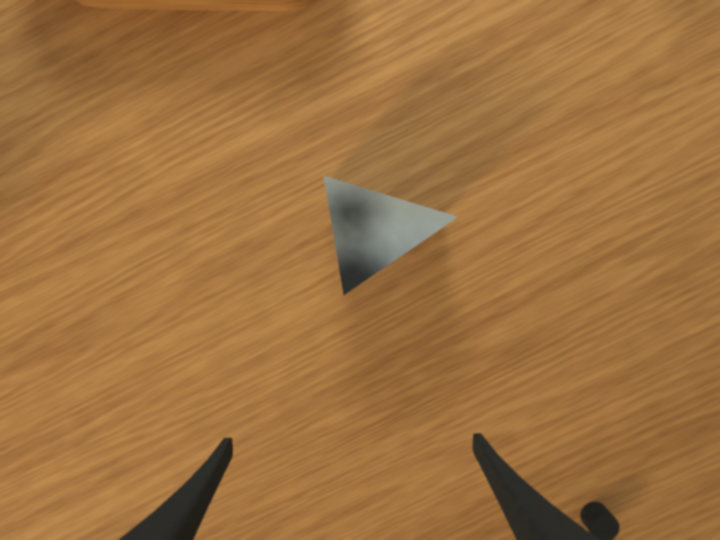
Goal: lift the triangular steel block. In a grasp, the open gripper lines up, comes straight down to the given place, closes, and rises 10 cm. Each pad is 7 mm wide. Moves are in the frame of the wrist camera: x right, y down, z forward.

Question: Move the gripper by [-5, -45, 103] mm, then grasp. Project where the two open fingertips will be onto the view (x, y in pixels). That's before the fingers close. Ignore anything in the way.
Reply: [278, 288] and [415, 287]

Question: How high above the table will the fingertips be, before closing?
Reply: 17 mm

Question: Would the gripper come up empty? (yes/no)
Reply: yes
